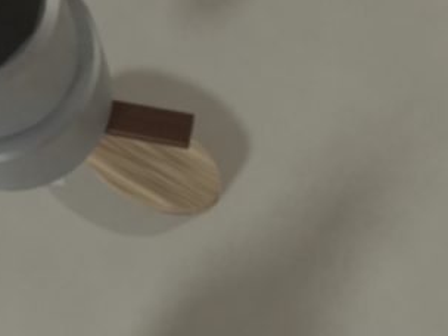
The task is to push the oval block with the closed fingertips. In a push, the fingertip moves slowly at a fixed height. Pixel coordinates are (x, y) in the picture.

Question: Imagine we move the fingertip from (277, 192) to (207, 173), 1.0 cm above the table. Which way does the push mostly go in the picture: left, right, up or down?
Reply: left

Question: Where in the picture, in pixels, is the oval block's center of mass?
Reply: (146, 159)

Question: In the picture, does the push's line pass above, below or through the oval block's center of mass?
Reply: Through it

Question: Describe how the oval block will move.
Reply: It slides along with almost no turn.
